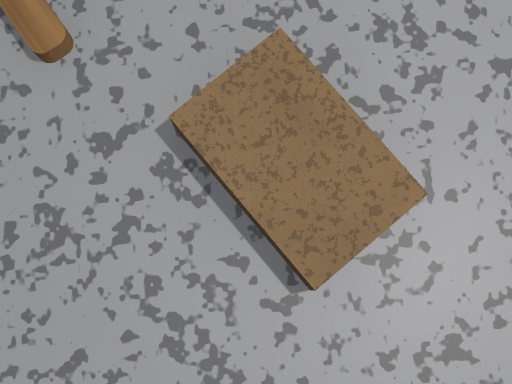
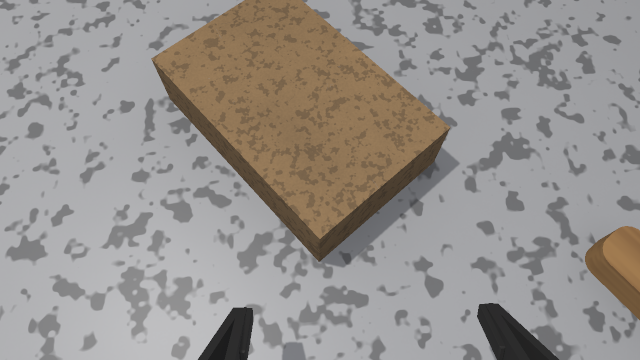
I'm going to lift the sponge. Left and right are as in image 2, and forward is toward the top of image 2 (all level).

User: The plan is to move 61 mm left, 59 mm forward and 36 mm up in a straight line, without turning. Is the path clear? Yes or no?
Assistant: Yes
